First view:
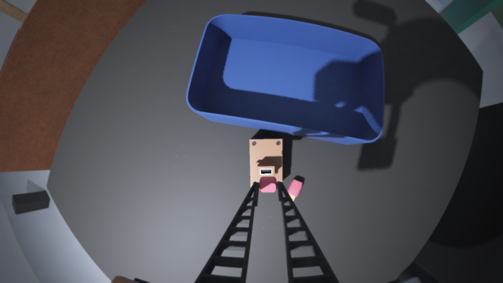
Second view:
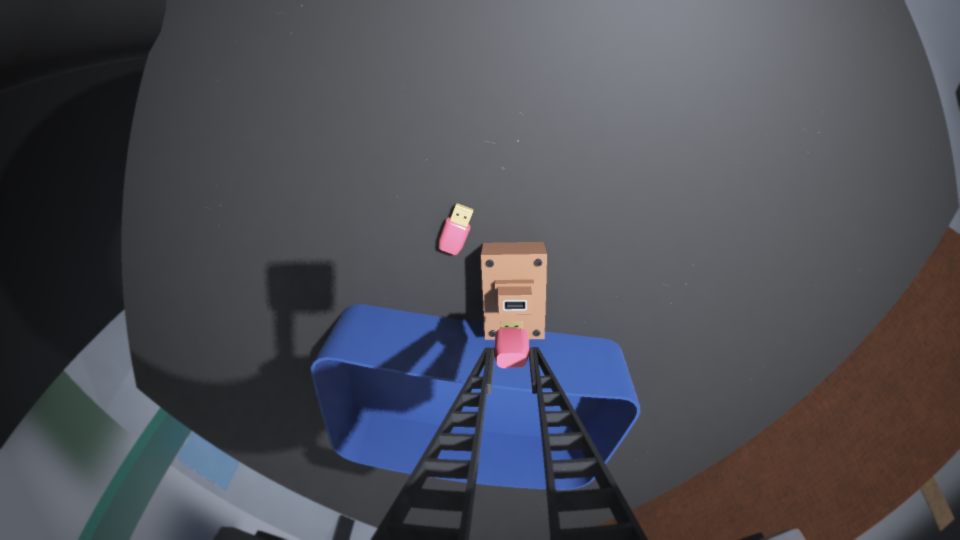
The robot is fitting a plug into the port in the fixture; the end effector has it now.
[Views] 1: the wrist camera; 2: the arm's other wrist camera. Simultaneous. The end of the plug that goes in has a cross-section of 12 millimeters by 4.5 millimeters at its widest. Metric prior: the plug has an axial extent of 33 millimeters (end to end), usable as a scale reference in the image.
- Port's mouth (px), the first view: [266, 171]
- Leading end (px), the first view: [268, 178]
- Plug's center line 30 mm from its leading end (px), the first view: [268, 186]
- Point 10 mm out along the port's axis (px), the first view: [266, 173]
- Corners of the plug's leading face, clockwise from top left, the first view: [262, 176], [273, 176], [273, 180], [262, 180]
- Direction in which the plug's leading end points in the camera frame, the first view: [0.08, -0.07, 0.99]
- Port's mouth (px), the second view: [515, 305]
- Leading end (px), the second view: [511, 324]
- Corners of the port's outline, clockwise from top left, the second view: [504, 301], [525, 301], [525, 309], [504, 309]
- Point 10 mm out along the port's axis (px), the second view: [515, 313]
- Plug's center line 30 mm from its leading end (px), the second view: [511, 356]
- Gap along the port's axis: 25.1 mm
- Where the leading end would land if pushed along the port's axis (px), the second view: [511, 303]
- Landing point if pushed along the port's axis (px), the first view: [268, 172]
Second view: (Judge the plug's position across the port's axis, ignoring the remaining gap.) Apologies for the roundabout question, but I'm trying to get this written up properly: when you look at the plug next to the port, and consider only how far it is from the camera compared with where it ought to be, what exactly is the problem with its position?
It's too close to the camera
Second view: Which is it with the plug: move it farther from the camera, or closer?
Move it farther from the camera, 1.5 mm.
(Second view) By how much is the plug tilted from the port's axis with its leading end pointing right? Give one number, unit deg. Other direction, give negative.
0
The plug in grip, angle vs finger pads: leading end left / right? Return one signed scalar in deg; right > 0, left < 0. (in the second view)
0
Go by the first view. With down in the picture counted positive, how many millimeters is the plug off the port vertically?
1.5 mm
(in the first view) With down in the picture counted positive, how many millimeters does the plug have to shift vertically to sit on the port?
-1.5 mm
